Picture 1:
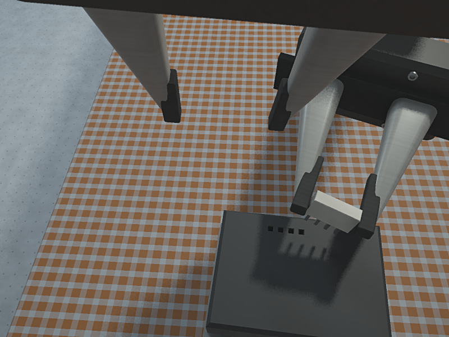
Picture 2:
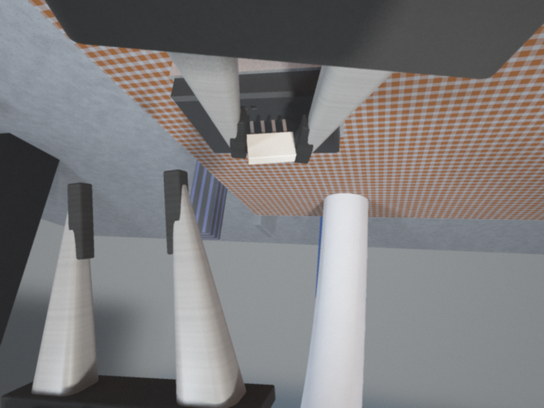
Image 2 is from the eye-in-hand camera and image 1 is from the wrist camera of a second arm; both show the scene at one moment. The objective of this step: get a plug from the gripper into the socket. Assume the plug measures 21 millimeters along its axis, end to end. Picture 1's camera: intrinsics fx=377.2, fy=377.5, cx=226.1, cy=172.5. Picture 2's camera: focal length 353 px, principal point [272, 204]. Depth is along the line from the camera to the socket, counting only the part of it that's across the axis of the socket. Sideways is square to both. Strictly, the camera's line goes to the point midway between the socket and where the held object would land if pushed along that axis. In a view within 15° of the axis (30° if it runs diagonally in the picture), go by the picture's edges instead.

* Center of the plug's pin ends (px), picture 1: [320, 225]
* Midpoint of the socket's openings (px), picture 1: [286, 230]
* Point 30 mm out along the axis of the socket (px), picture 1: [293, 199]
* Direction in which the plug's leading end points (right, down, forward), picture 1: [-0.18, 0.54, 0.82]
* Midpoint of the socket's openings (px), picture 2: [238, 108]
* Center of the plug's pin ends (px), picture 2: [267, 121]
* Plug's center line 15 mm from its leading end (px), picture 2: [270, 148]
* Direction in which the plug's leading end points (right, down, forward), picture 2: [-0.11, -0.93, 0.35]
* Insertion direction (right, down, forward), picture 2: [0.10, -0.94, 0.31]
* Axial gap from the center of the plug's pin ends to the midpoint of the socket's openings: 8 mm
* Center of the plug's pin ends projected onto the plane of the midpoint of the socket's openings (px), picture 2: [269, 106]
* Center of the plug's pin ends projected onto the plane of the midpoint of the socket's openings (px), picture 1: [317, 233]

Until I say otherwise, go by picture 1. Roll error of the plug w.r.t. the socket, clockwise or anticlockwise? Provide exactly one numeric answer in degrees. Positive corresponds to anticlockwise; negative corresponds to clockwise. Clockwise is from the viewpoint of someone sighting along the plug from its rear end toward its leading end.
-15.2

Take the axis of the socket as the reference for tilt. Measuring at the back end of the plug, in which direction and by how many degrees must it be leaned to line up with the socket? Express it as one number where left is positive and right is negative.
+11.8°

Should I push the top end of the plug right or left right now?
Left

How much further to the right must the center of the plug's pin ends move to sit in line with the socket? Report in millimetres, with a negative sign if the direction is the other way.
-15

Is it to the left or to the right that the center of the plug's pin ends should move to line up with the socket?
Left

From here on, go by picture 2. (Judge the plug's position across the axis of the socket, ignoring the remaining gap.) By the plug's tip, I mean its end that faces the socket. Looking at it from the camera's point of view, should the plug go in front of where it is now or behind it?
behind
